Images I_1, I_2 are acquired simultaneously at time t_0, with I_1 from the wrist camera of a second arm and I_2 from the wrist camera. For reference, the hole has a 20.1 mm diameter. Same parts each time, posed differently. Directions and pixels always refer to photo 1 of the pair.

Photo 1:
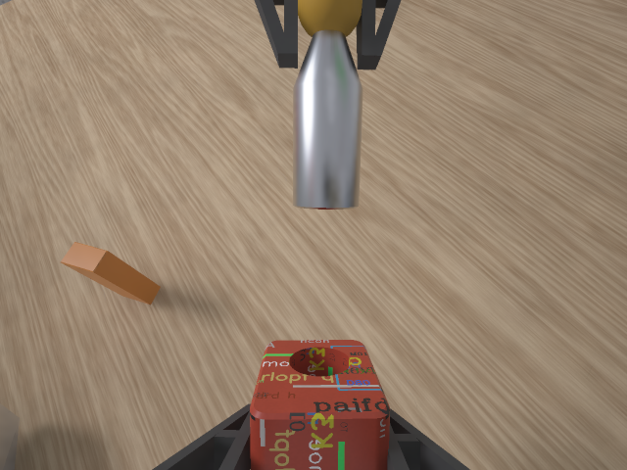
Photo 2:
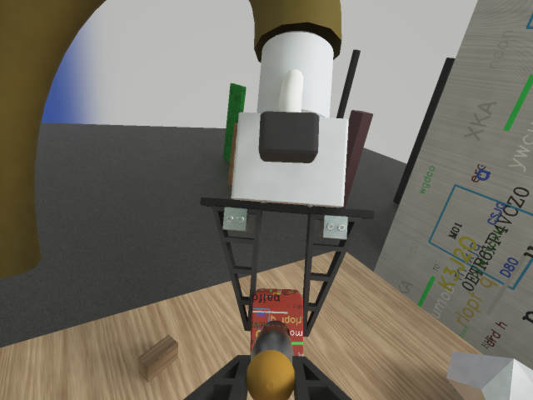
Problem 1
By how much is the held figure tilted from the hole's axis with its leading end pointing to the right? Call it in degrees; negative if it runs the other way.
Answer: 0

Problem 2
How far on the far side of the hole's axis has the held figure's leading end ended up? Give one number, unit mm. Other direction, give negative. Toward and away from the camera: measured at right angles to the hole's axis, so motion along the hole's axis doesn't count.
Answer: -7.5

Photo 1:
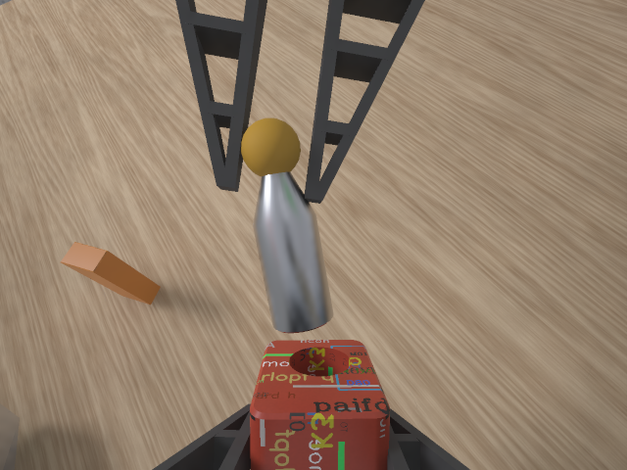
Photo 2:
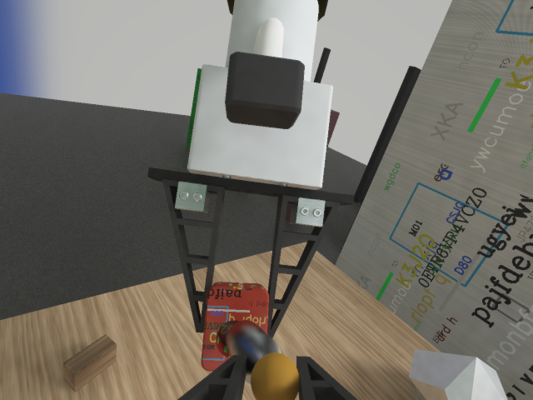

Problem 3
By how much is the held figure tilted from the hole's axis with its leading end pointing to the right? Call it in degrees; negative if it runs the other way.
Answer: 10

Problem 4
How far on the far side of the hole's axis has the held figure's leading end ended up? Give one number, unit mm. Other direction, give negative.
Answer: -4.3

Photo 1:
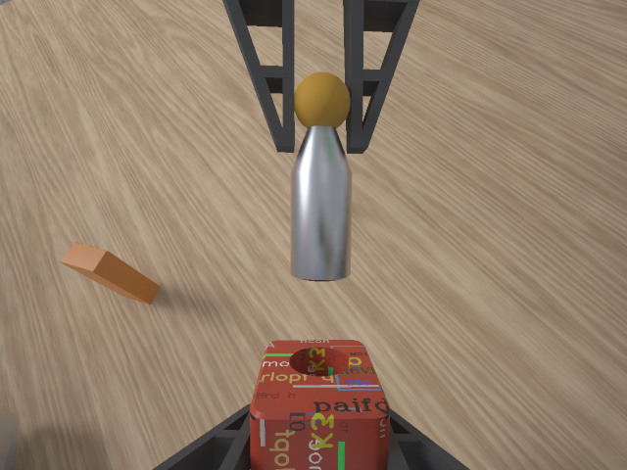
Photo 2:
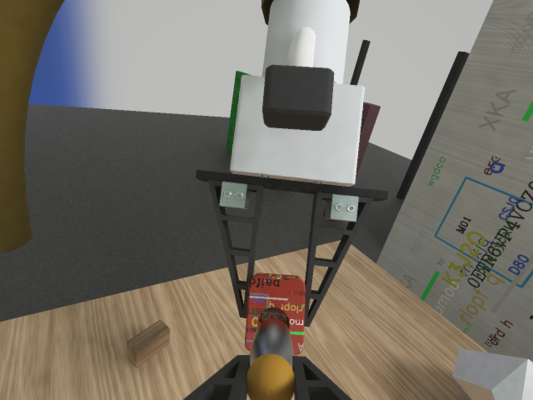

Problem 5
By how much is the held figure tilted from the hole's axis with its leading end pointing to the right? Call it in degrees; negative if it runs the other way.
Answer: 0

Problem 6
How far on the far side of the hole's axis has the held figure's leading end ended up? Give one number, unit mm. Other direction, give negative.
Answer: 0.0
